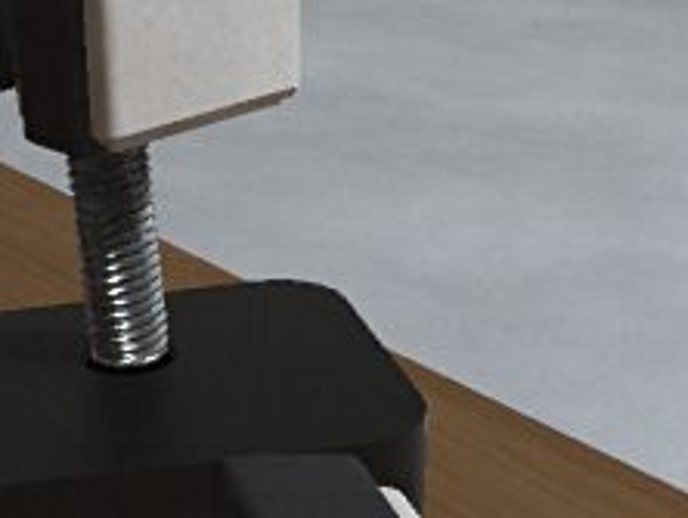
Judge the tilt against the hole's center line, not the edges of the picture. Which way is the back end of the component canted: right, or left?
It's canted left.
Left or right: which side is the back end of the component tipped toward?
Left
